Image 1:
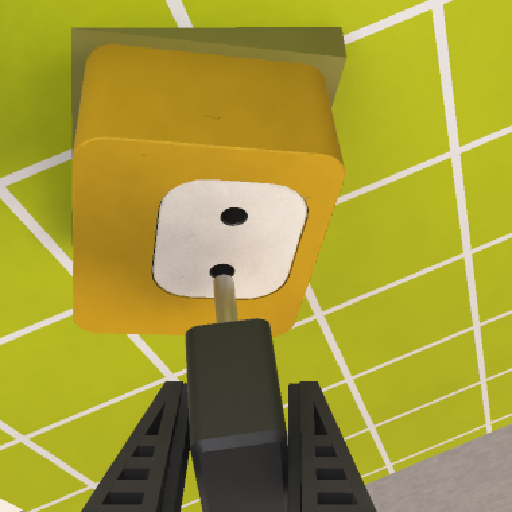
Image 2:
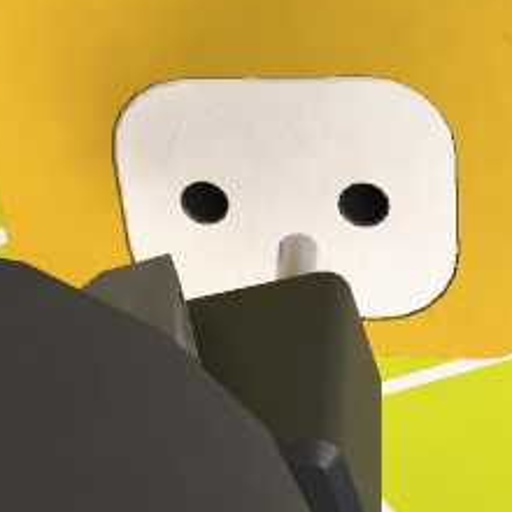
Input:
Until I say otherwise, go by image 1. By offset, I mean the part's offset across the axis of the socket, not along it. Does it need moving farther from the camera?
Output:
No.
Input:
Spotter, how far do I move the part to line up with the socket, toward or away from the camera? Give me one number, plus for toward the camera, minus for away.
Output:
+4.9 mm
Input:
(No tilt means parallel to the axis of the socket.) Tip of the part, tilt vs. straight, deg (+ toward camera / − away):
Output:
-6°
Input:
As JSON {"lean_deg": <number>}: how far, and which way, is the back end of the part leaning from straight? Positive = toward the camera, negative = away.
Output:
{"lean_deg": 6}
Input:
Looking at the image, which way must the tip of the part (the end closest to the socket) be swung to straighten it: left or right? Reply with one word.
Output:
right
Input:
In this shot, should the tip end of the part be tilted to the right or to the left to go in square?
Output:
It should be tilted to the right.
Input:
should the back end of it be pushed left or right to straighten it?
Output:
left
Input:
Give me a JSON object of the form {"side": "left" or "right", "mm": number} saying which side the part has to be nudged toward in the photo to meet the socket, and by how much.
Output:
{"side": "right", "mm": 1.0}
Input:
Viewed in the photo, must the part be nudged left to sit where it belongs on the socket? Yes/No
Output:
No
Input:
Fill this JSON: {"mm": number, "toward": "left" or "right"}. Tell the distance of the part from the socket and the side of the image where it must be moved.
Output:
{"mm": 1.0, "toward": "right"}
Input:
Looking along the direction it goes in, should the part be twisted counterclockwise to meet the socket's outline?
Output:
No.
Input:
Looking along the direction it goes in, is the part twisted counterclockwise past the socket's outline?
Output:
Yes.
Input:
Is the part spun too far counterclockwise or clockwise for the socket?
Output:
Counterclockwise
